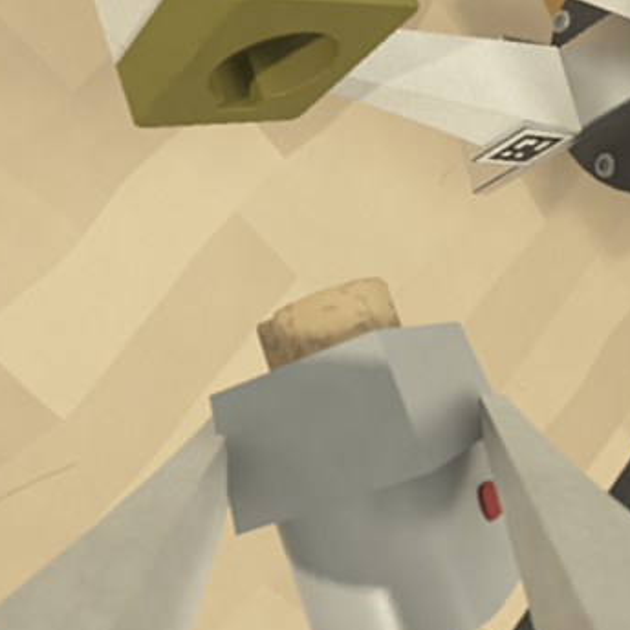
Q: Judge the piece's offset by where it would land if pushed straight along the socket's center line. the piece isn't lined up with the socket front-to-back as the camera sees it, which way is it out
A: back, away from the camera
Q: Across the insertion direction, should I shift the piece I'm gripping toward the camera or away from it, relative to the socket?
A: I should shift it toward the camera.
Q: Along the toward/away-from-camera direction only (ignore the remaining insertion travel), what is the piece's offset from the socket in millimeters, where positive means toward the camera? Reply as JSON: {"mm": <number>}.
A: {"mm": -3.9}
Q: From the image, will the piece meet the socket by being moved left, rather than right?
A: No
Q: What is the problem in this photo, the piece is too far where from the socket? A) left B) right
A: A
